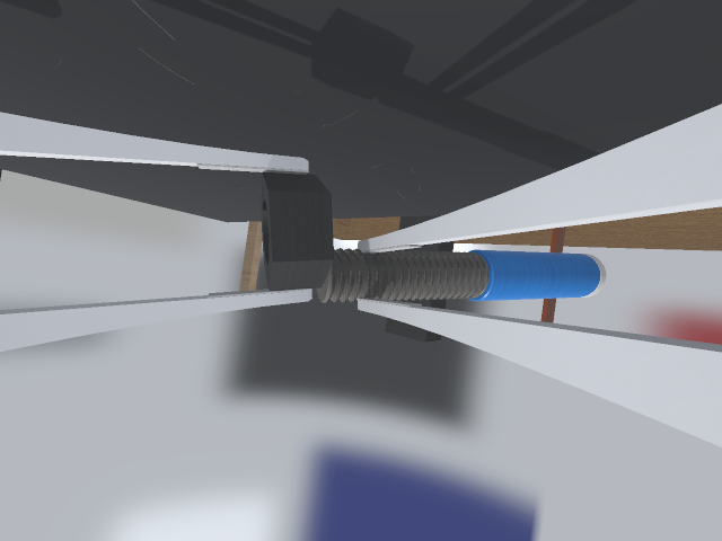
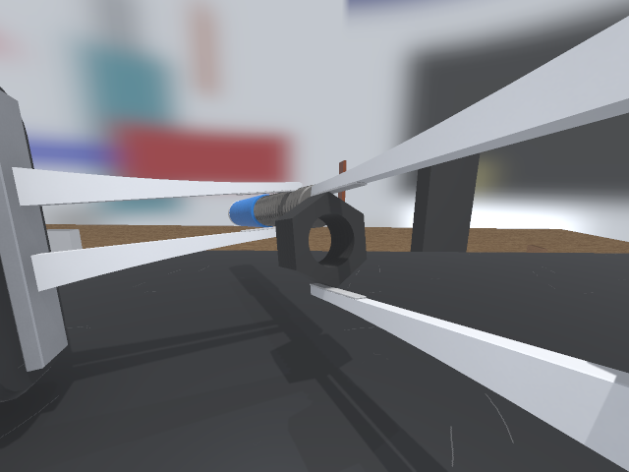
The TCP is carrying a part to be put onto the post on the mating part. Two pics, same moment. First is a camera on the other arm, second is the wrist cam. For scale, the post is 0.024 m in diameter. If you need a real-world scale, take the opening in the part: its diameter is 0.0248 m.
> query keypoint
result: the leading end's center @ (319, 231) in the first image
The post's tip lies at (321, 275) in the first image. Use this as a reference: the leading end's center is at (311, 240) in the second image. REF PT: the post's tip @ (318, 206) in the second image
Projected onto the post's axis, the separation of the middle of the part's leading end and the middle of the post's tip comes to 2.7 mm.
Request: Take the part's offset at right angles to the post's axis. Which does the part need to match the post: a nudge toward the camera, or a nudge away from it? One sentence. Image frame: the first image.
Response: It needs a nudge away from the camera.
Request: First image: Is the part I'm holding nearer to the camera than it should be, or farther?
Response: It's nearer than it should be.
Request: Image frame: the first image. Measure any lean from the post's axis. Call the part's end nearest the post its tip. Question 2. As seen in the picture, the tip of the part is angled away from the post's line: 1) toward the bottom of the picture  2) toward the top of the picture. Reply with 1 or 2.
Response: 2
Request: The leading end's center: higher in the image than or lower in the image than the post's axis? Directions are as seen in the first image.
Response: Higher
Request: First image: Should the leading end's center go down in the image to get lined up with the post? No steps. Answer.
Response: Yes
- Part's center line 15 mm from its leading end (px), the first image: (280, 232)
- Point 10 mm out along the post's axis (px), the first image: (297, 275)
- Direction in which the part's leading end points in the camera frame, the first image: [0.93, -0.06, 0.36]
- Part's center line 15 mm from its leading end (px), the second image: (326, 240)
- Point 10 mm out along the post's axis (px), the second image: (328, 205)
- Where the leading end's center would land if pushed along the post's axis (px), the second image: (308, 239)
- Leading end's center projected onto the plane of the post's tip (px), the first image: (326, 232)
